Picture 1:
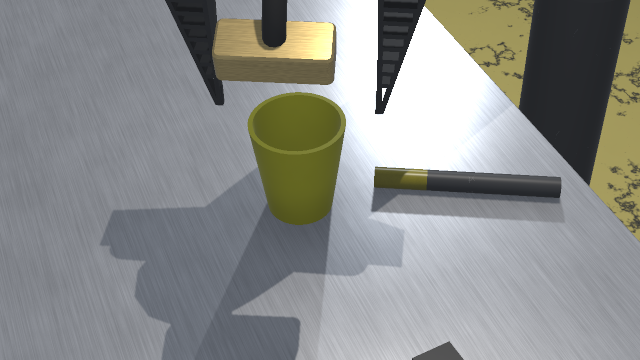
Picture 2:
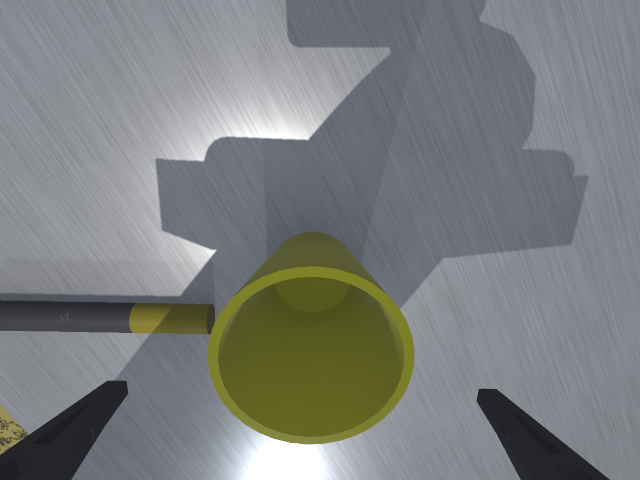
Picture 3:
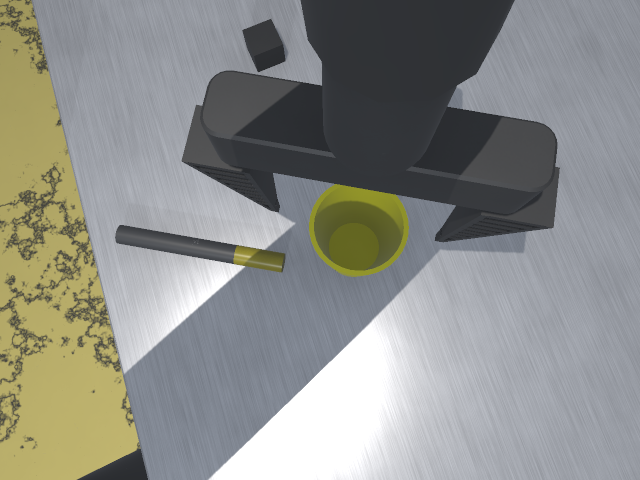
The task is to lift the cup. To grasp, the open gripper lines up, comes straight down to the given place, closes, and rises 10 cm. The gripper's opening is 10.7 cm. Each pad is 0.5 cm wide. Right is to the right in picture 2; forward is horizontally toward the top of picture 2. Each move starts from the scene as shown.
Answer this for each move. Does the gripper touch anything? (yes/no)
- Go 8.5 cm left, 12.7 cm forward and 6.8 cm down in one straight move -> no
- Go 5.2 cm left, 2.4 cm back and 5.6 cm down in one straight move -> yes
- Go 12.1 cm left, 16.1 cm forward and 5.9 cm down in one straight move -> no
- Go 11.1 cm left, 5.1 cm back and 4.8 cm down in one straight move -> yes
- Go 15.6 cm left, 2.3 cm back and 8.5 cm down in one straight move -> yes
